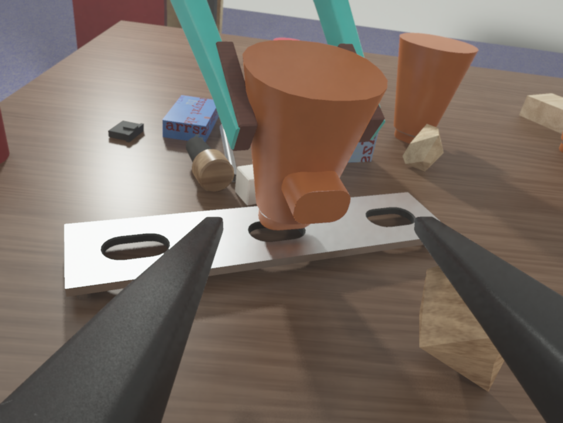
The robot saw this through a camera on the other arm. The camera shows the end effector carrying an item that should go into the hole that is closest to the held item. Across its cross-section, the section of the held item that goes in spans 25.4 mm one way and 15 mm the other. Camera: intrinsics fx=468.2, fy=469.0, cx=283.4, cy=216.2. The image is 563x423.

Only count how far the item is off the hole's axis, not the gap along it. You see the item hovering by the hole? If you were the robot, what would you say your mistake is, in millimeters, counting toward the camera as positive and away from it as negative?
-1.8 mm

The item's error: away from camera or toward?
Away from the camera.

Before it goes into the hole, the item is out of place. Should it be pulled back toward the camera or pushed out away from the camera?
Pulled back

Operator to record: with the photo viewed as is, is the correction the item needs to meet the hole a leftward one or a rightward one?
Leftward

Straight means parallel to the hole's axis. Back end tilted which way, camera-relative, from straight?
Toward the camera.

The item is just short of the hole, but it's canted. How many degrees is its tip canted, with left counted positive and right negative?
+1.8°

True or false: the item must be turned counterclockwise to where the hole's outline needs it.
True

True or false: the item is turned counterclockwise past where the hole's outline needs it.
False

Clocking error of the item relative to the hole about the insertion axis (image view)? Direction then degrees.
CW 4.5 deg

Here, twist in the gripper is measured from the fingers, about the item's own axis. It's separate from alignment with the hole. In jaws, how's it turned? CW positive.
+4.5°

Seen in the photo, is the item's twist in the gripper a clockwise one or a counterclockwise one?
It's a clockwise twist.

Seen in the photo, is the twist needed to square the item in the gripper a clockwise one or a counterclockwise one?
It's a counterclockwise twist.
